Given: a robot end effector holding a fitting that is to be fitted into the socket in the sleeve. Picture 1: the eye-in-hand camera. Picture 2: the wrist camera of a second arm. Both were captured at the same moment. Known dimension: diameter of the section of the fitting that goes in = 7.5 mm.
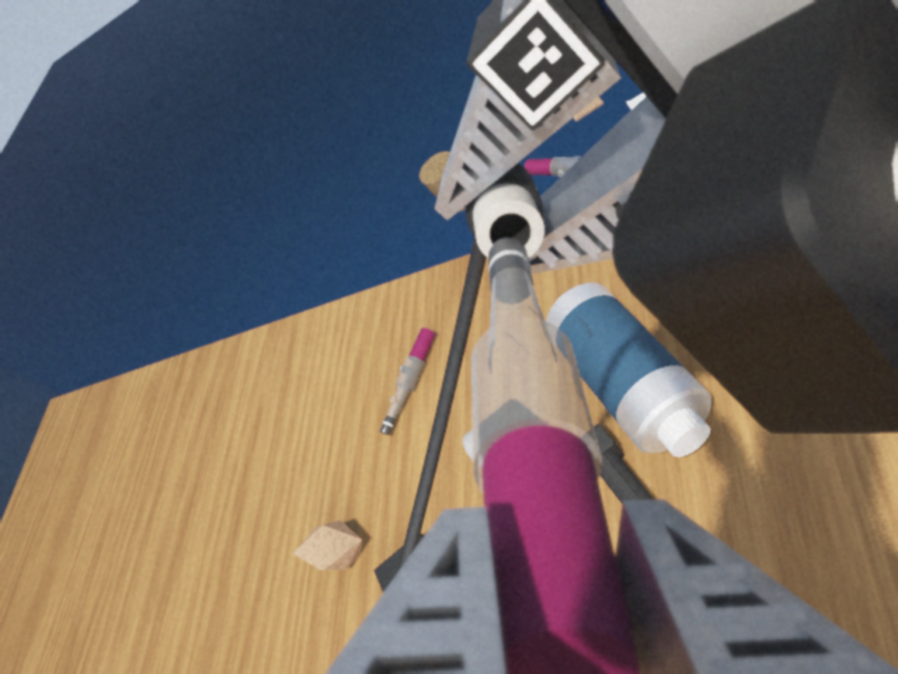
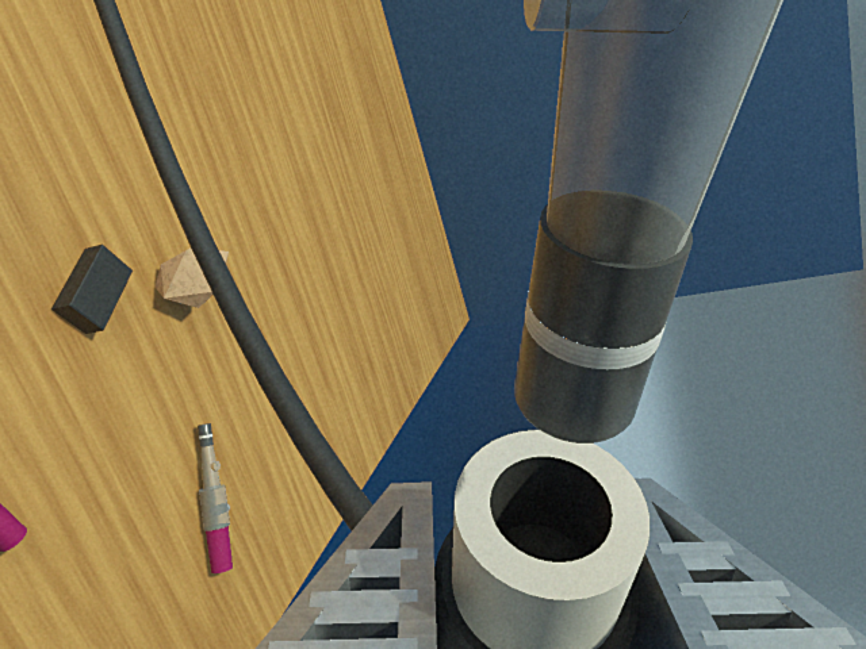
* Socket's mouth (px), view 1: (510, 233)
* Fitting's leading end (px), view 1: (507, 255)
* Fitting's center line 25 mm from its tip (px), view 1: (516, 321)
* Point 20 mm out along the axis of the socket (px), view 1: (522, 276)
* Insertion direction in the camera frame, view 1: [-0.03, -0.51, 0.86]
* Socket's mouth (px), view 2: (550, 505)
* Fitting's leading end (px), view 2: (573, 399)
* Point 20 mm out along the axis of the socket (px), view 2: (598, 277)
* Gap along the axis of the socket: 9.4 mm
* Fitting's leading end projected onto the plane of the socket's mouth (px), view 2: (554, 487)
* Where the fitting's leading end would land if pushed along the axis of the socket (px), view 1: (502, 236)
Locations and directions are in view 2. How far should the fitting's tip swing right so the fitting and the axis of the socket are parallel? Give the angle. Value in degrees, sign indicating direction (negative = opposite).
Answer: 1
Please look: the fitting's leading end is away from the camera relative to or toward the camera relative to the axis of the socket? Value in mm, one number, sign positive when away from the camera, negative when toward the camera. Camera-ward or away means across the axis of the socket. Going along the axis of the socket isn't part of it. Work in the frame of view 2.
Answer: 1.6
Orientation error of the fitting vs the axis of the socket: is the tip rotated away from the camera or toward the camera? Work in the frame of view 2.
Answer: Toward
